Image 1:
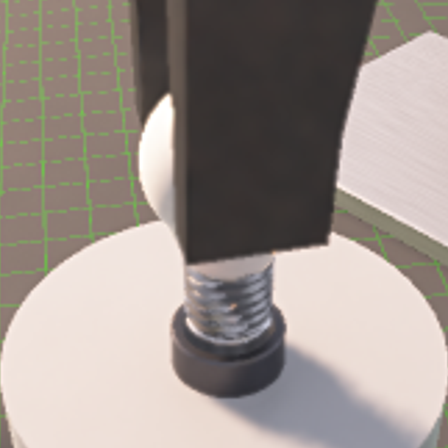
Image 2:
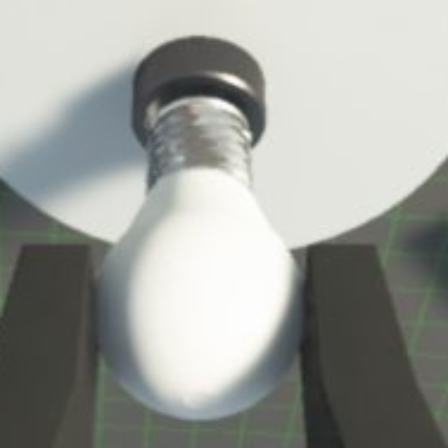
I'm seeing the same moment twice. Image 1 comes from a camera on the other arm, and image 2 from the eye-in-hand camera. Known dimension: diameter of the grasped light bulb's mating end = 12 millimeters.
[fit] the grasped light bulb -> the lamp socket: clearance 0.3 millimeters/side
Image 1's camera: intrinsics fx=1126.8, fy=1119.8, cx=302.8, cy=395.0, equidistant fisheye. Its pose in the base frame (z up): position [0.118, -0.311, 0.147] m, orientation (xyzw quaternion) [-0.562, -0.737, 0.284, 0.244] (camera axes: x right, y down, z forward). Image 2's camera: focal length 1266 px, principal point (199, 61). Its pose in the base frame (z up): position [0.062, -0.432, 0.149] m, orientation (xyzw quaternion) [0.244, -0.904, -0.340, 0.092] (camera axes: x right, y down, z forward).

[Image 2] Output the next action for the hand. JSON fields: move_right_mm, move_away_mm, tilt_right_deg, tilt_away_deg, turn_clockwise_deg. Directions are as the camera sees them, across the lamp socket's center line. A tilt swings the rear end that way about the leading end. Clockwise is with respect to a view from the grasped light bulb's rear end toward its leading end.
{"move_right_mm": 0.0, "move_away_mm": -0.1, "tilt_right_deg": 0, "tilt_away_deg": 0, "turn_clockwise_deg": 0}
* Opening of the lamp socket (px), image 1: (228, 323)
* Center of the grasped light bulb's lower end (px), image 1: (229, 317)
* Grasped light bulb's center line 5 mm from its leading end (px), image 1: (228, 289)
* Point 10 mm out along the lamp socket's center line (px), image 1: (227, 266)
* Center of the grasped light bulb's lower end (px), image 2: (199, 131)
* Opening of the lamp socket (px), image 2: (199, 123)
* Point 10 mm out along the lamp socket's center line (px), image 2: (199, 187)
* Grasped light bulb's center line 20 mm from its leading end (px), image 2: (199, 267)
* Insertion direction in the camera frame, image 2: [0.00, -0.66, 0.75]
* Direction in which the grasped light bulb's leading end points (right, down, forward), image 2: [0.00, -0.66, 0.75]
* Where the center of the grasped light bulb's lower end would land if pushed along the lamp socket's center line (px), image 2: (199, 124)
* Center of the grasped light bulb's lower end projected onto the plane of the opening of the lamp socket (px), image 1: (229, 323)

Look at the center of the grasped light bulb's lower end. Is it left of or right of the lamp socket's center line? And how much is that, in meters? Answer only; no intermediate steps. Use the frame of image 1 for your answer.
0.0001 m right

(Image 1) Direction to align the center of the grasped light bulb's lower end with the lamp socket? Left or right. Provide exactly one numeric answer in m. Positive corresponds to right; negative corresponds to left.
-0.0001
